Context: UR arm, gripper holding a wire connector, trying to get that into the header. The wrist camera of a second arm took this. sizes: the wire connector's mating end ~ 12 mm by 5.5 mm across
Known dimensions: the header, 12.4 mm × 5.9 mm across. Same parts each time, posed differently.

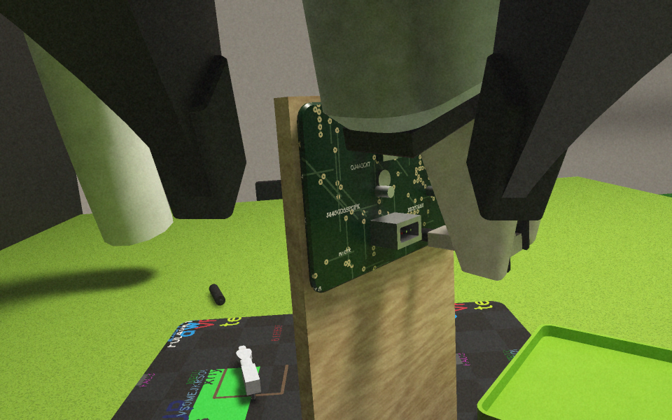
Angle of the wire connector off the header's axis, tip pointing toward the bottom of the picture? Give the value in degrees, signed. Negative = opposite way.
0
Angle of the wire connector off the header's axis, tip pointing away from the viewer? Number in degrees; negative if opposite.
0
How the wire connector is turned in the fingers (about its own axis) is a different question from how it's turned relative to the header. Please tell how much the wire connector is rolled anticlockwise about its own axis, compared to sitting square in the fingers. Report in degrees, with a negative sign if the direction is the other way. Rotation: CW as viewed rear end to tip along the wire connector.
-14
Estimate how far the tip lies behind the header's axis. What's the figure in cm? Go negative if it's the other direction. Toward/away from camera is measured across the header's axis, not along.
-0.01
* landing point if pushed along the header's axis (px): (409, 232)
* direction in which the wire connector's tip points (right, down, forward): [-0.74, -0.08, 0.67]

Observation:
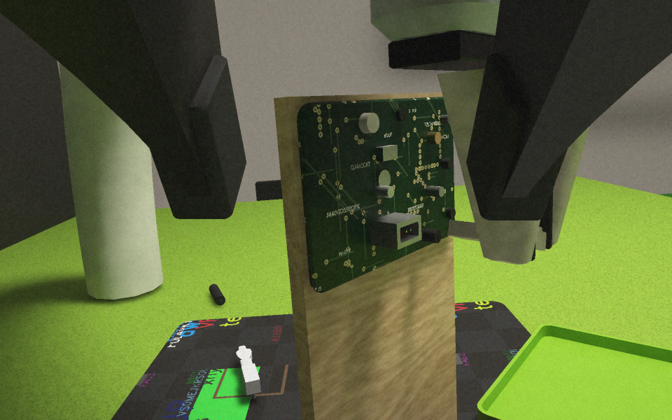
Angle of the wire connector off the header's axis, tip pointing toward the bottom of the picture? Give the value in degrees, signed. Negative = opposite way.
0
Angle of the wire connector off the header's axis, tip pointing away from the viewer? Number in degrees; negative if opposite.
0
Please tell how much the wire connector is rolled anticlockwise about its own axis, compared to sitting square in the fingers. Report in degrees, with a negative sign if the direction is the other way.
-20
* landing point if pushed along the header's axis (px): (410, 223)
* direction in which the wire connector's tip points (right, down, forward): [-0.74, -0.08, 0.67]

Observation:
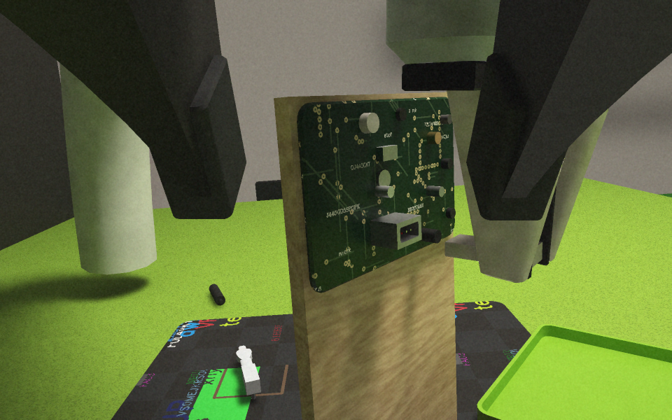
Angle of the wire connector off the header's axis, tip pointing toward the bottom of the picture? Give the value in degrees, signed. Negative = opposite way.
+1
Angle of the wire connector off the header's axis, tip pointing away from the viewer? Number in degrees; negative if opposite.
-3
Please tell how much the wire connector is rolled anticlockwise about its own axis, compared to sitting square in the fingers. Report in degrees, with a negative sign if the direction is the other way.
0
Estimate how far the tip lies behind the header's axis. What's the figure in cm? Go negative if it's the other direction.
+0.08
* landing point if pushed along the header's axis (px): (409, 238)
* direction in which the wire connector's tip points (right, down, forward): [-0.77, -0.07, 0.63]

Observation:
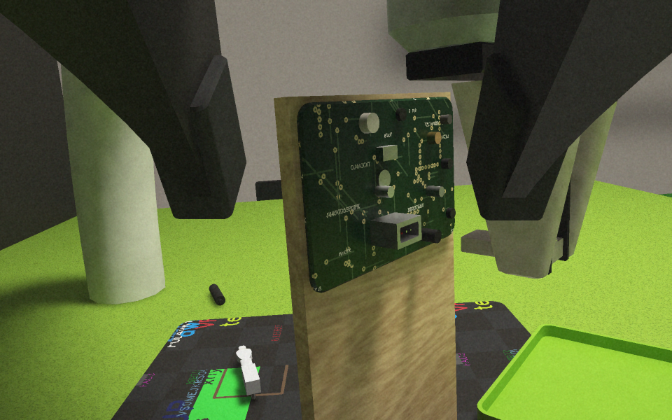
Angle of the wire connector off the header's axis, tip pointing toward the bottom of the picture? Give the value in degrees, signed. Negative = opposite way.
0
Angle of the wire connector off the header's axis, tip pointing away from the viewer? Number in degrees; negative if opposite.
0
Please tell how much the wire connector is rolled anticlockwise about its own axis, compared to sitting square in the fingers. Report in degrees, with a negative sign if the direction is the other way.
0
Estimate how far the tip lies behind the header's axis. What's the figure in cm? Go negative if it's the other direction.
0.00
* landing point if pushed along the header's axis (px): (409, 232)
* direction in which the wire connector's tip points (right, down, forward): [-0.74, -0.08, 0.67]

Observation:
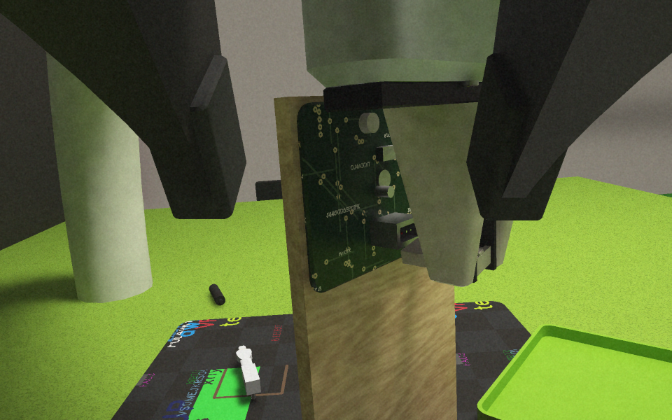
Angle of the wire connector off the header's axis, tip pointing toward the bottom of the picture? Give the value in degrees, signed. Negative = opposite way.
0
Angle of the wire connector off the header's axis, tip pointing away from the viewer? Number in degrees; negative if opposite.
0
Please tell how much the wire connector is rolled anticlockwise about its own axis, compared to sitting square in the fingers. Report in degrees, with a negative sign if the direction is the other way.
+10
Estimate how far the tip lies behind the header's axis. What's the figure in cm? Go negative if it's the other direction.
-0.20
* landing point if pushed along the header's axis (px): (404, 249)
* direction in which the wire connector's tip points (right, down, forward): [-0.74, -0.08, 0.67]

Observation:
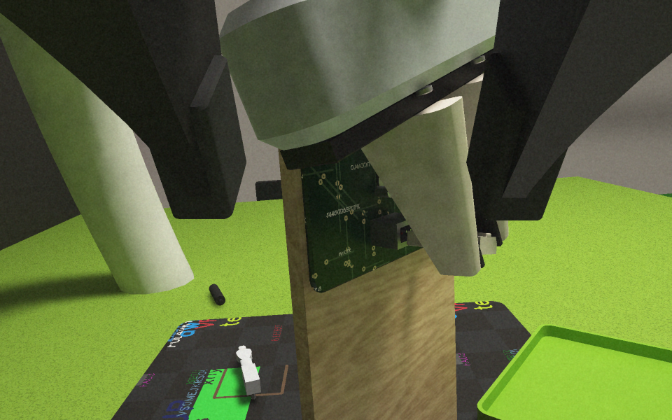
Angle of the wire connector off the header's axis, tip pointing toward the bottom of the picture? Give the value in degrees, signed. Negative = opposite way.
+2
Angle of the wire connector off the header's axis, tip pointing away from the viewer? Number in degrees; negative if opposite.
0
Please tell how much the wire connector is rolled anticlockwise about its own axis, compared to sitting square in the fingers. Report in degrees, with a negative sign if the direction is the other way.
-30
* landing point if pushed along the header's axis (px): (409, 237)
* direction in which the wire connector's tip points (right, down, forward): [-0.75, -0.05, 0.66]

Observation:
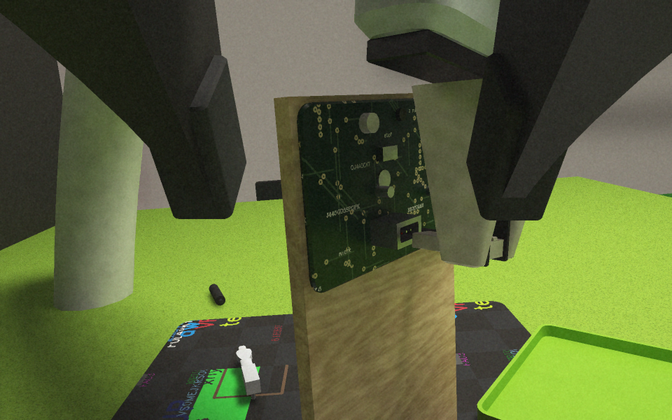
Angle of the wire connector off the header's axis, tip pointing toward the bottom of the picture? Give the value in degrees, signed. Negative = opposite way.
0
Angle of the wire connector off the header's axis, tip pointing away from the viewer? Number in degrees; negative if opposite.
-1
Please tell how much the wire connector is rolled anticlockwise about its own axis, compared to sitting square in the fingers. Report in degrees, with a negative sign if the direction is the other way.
0
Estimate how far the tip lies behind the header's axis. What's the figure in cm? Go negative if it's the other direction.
+0.03
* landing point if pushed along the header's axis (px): (409, 237)
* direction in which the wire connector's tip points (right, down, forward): [-0.75, -0.08, 0.65]

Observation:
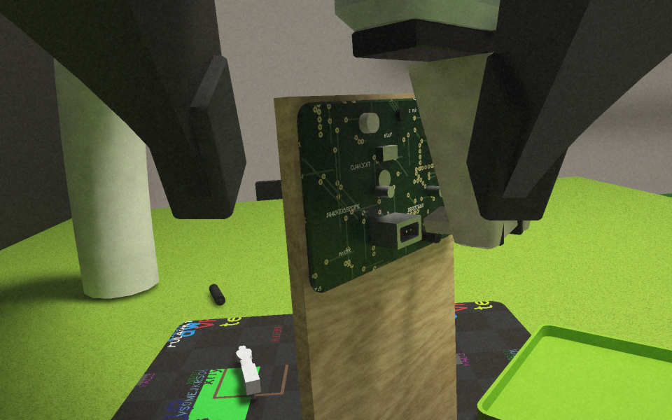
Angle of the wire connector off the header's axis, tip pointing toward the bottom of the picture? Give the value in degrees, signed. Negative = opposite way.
+1
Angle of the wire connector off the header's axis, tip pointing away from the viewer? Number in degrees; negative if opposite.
+3
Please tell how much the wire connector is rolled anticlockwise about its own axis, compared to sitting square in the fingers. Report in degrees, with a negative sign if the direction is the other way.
+13
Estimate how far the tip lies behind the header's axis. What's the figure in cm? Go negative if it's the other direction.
-0.06
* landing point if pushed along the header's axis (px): (410, 216)
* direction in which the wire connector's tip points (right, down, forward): [-0.70, -0.05, 0.71]
